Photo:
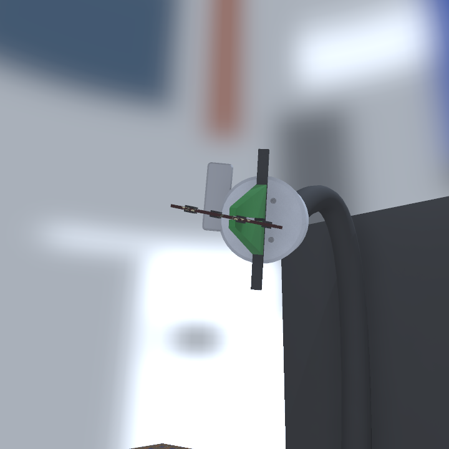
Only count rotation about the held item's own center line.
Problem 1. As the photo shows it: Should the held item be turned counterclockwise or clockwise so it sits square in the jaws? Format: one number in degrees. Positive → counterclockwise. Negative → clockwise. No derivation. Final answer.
8.2
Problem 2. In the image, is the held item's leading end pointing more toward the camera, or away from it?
Toward
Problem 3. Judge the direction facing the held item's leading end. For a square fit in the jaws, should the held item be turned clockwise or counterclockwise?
Counterclockwise
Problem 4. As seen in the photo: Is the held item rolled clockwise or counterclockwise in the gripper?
Clockwise
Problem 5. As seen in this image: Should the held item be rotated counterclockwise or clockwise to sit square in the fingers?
Counterclockwise
